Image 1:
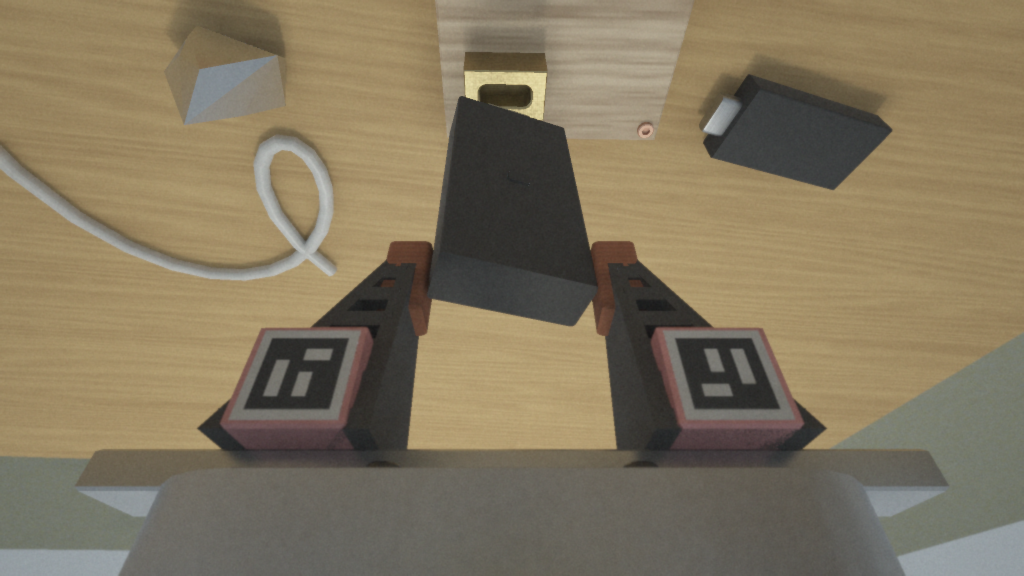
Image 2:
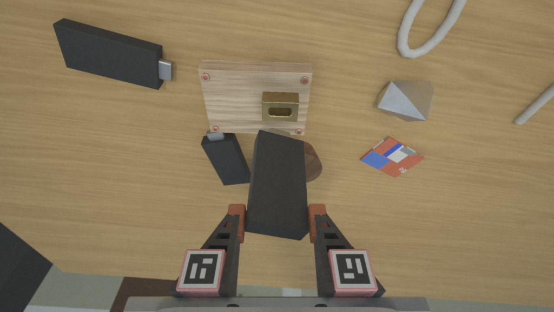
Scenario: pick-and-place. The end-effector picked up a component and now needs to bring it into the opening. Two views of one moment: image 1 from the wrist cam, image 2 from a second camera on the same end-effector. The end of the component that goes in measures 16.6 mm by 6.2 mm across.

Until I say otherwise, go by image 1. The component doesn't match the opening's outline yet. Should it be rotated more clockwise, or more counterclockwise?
It should be rotated more counterclockwise.

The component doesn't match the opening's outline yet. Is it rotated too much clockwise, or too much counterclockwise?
It's rotated too much clockwise.

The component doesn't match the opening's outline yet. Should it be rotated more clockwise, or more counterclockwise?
It should be rotated more counterclockwise.

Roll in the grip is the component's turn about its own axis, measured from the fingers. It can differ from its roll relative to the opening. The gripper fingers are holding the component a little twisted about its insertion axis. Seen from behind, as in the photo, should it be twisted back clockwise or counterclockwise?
Counterclockwise

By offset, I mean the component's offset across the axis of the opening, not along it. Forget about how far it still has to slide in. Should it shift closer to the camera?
No

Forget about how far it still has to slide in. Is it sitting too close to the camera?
Yes

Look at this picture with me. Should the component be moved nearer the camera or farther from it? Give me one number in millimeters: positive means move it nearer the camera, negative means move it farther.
-3.3 mm

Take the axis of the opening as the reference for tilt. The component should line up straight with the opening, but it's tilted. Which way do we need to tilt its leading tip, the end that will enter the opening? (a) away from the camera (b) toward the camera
b

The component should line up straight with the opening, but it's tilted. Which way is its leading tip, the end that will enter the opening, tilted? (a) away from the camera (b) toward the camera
a
